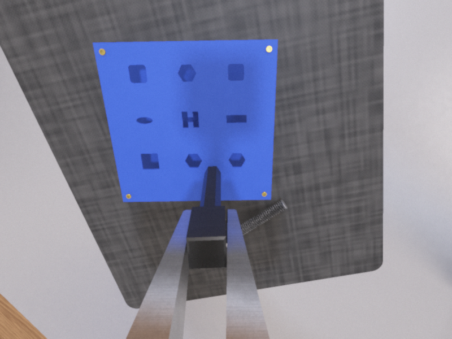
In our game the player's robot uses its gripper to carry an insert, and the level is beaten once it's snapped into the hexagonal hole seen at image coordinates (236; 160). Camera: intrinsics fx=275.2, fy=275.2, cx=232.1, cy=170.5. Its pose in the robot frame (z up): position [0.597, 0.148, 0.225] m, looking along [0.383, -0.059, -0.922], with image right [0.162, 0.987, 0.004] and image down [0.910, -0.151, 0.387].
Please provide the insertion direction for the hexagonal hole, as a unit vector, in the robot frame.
[0.00, 0.00, -1.00]
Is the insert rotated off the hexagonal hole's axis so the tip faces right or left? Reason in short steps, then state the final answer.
Tip at (212, 172)
50 mm back along its center line: (210, 207)
If it were straight, that would be at (207, 207)
The difference has a component of 3.1 px right
At about 1.77 px/mm, that's 3.1 / 1.77 = 1.8 mm
Its tail end leans asin(1.8 / 50) = 2° that way, so its tip points left
Answer: Left
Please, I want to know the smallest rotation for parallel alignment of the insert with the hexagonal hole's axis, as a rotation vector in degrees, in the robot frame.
[2, 0, 0]
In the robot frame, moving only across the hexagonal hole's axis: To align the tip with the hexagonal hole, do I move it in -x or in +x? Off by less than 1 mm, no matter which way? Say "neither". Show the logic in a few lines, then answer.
Move right ≈ 17.3 mm, along [0.23, 0.97, 0.00]
Move away from the camera ≈ -8.6 mm, along [0.97, -0.23, 0.00]
x: 17.3 × 0.23 + -8.6 × 0.97 = -4.4 mm
Answer: -x
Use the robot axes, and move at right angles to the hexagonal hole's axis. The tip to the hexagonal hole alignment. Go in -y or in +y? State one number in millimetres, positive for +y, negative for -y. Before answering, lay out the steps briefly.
Move right ≈ 17.3 mm, along [0.23, 0.97, 0.00]
Move away from the camera ≈ -8.6 mm, along [0.97, -0.23, 0.00]
y: 17.3 × 0.97 + -8.6 × -0.23 = 18.8 mm
Answer: +18.8
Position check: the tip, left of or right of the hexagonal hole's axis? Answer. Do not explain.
Left
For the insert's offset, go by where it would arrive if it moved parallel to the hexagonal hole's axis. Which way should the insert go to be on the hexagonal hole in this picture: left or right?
right
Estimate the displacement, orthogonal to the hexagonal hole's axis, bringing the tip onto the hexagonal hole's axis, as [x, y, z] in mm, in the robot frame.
[-4.4, 18.8, 0.0]
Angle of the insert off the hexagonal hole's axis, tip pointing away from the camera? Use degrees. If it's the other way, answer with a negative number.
0
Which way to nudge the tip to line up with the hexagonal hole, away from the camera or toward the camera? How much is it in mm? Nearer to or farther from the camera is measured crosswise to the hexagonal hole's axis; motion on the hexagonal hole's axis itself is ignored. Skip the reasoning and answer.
Toward, 8.6 mm
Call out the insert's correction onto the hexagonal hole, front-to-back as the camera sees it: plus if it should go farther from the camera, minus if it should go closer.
-8.6 mm
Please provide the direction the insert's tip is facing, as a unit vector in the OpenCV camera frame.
[-0.04, -0.39, 0.92]
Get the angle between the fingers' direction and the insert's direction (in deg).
20 degrees
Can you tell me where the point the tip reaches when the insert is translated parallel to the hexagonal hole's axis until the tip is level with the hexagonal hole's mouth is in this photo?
(213, 169)
